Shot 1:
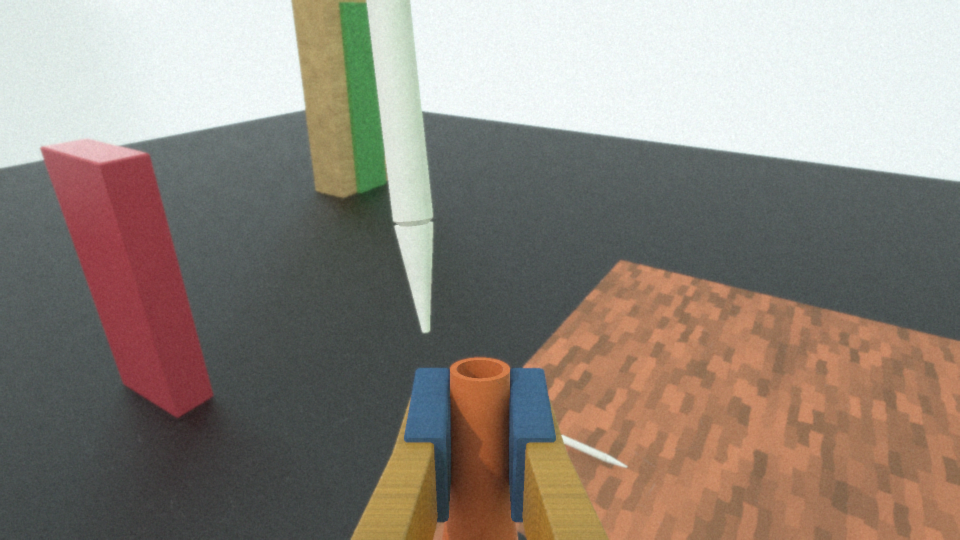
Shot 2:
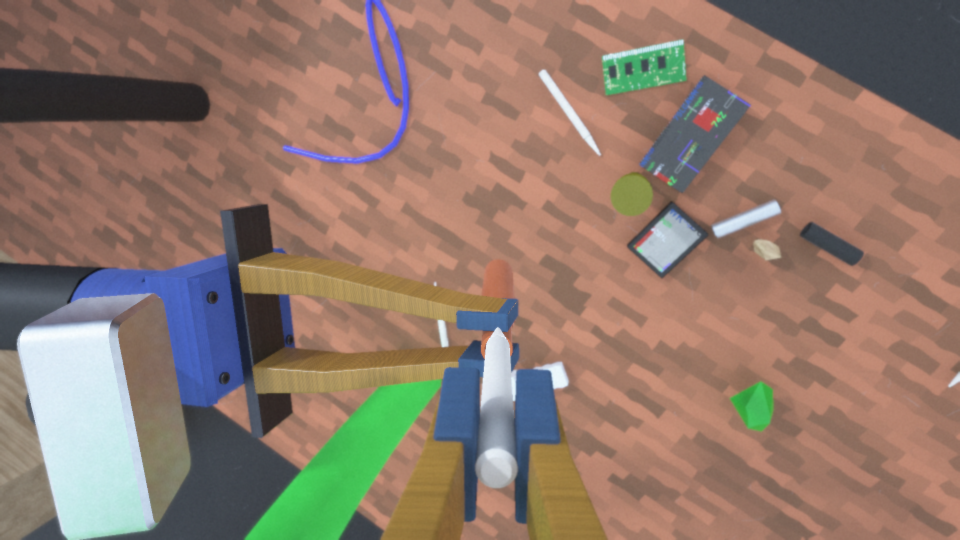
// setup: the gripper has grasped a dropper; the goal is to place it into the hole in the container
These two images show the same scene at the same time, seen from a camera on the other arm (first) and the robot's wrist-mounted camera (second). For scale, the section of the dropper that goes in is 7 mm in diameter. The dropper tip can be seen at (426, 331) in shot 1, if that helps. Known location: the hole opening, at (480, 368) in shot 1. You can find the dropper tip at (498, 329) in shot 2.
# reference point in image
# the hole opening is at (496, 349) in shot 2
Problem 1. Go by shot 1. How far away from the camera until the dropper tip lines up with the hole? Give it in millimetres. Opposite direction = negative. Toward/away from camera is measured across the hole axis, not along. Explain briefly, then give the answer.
Shot 1: tip at (426, 331), hole at (480, 368)
Shot 2: tip at (498, 329), hole at (496, 349)
Let g be the gap along the axis, d the offset away from shot 1's camera, and s the offset to the right in shot 1
s ≈ -10.1 mm
In shot 1 it looks 6.9 mm out along the axis: 0.92 g + 0.39 d + 0.02 s = 6.9
In shot 2 it looks 0.3 mm across the axis (right is positive): 1.0 d + 0.1 s = 0.3
Solving: g = 7.2 mm, d = 1.3 mm
Answer: -1.3

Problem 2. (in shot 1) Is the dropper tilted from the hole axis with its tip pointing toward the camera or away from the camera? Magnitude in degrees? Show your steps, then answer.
If it were straight, the dropper would be seen about 71° from end-on
It's seen about 72° from end-on
Its rear end leans 72 - 71 = 1° away from the camera, so its tip points toward the camera
Answer: Toward, 1°

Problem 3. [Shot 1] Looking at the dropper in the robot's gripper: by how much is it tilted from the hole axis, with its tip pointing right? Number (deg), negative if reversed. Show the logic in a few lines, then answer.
Tip at (426, 331)
50 mm back along its center line: (394, 50)
If it were straight, that would be at (419, 48)
The difference has a component of 25.7 px left
At about 5.96 px/mm, that's 25.7 / 5.96 = 4.3 mm
Its rear end leans asin(4.3 / 50) = 5° that way, so its tip points right
Answer: 5
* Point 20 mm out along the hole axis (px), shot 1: (480, 265)
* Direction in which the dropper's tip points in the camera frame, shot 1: [0.09, 0.97, 0.21]
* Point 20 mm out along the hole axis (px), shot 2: (496, 372)
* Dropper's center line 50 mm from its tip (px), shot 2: (497, 379)
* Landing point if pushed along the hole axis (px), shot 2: (498, 322)
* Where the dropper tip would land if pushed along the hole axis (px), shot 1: (426, 367)
